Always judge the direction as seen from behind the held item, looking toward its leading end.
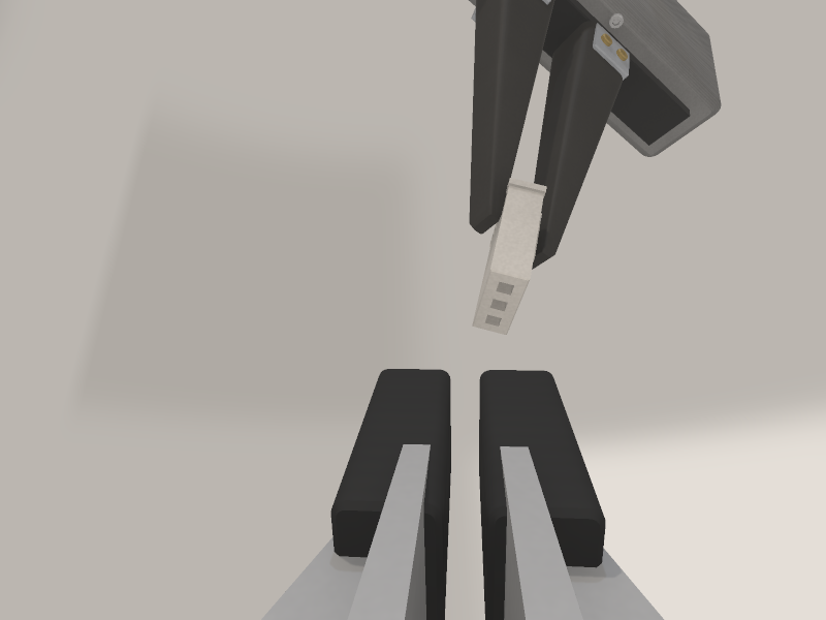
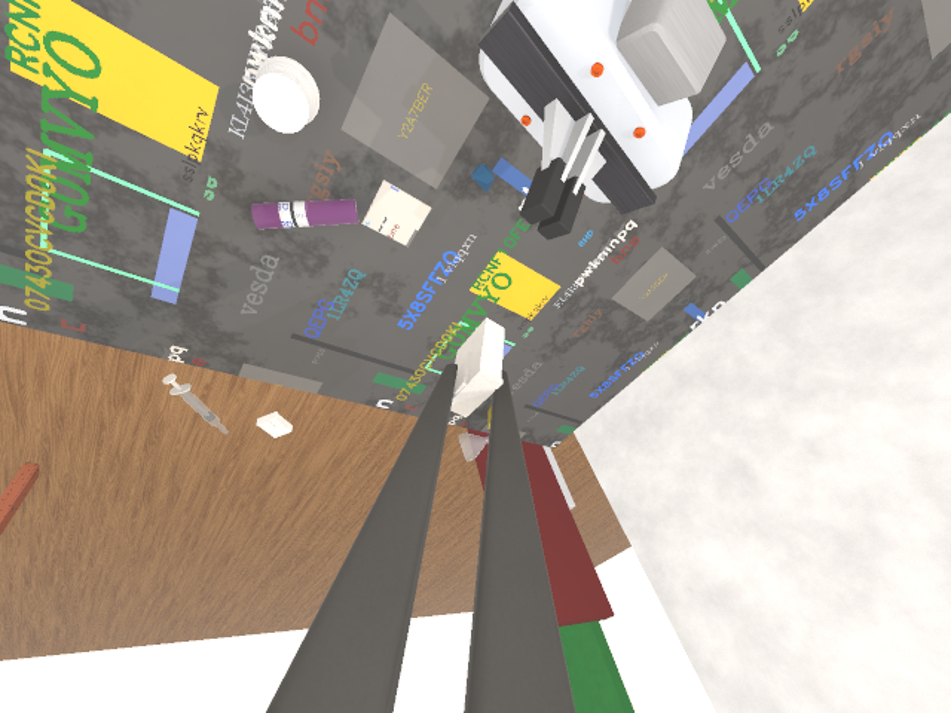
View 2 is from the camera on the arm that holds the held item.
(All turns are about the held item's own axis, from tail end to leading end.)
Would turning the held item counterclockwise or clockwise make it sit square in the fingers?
counterclockwise
